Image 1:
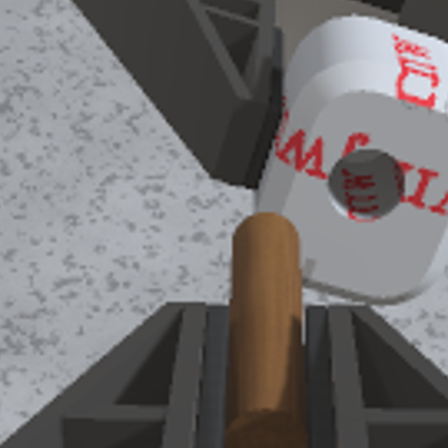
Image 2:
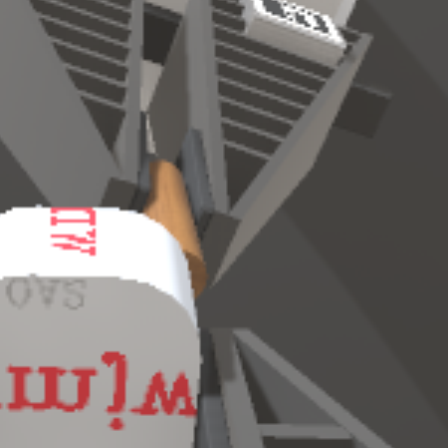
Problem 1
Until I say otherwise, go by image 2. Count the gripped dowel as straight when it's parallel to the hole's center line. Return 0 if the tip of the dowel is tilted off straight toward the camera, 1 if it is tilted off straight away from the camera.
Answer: 0
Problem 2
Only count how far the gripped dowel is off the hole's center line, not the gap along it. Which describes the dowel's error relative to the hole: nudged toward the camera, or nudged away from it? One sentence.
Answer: It's nudged away from the camera.
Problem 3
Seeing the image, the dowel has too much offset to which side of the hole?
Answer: The right
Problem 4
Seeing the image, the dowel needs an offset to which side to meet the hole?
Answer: The left
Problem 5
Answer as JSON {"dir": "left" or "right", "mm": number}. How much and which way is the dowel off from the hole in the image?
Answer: {"dir": "right", "mm": 9.7}
